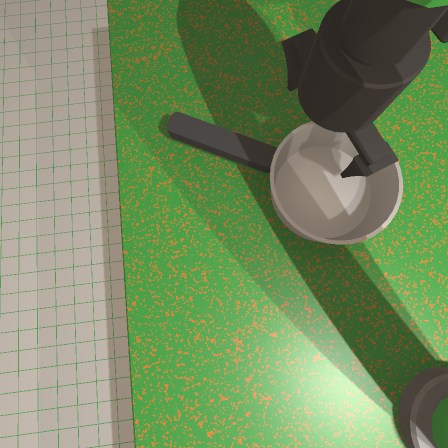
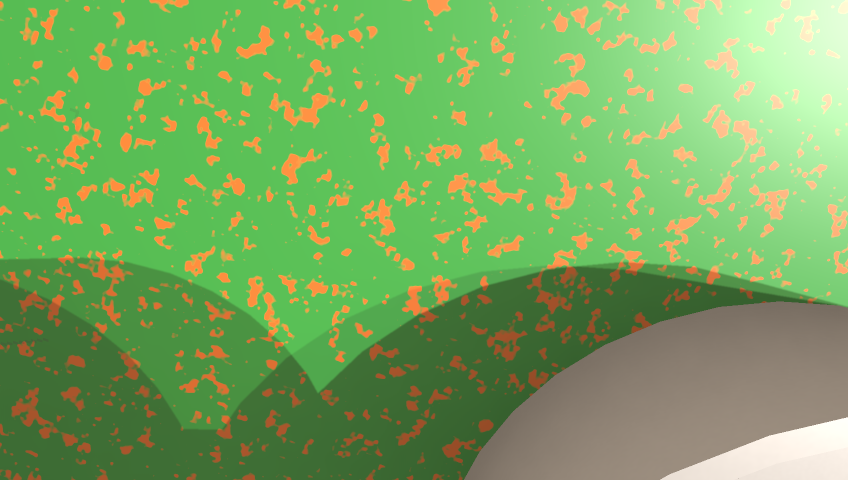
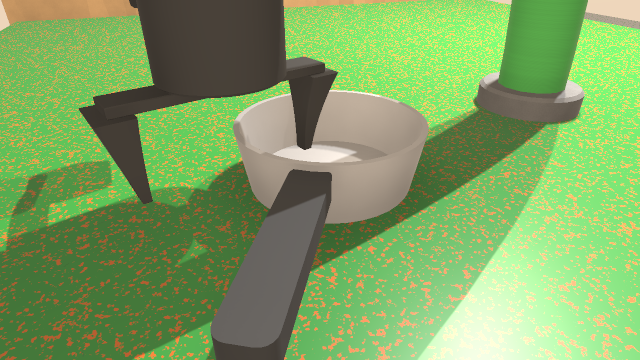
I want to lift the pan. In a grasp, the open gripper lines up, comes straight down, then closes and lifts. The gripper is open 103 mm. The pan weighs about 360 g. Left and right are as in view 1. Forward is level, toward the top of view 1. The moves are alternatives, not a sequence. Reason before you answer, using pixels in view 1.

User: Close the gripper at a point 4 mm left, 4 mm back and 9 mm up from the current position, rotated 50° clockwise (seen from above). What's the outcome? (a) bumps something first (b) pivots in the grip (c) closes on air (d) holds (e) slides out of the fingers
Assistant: Open fingertips: [299, 173] and [334, 86]
Their height above the table: 24 mm
Way in: clear.
The fingers overlap it by 17 mm from their tips.
They meet a corner or a slope.
That's too steep for friction to hold.
Answer: e

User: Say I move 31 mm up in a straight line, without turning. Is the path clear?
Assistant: Path of the gripper's tip: [318, 129] to [328, 112]
Height above the table: 14 mm to 46 mm
Nothing is in the way.
Answer: Yes
